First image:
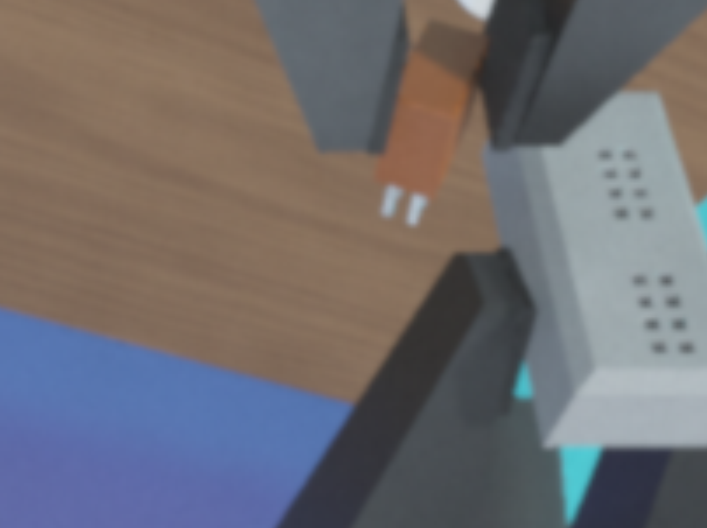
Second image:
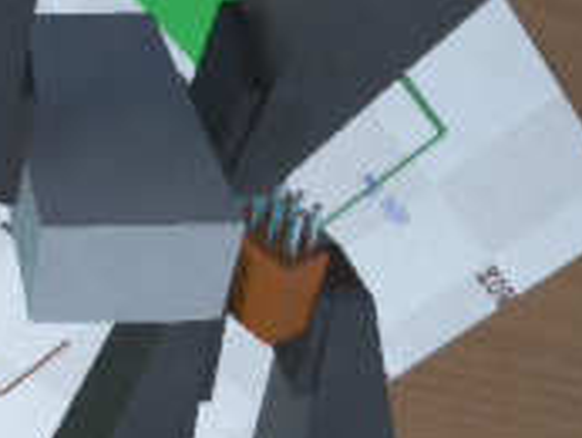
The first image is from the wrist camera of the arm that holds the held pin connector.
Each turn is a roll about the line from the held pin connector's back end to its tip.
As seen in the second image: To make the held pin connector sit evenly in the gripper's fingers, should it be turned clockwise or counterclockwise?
Clockwise
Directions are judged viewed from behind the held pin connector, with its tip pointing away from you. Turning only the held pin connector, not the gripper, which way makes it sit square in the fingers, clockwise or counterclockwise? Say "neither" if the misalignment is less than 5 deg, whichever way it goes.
Counterclockwise
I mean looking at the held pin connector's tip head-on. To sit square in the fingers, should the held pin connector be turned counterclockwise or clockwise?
Clockwise
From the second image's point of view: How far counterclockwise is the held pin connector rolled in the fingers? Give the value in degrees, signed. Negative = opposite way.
26
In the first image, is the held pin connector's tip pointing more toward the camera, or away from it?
Away
